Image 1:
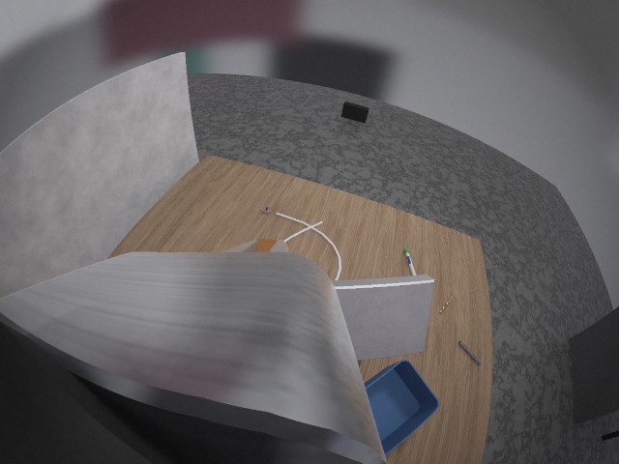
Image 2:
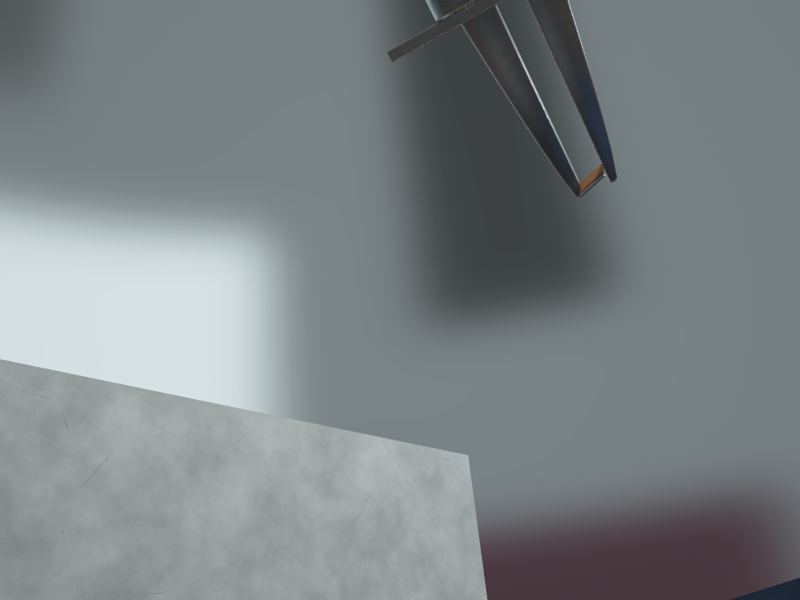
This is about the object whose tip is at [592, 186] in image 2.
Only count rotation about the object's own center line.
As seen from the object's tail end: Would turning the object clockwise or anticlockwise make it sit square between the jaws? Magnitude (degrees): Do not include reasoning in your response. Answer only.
18° anticlockwise
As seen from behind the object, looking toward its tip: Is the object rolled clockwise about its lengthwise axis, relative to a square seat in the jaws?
Yes
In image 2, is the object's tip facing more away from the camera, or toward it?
Toward
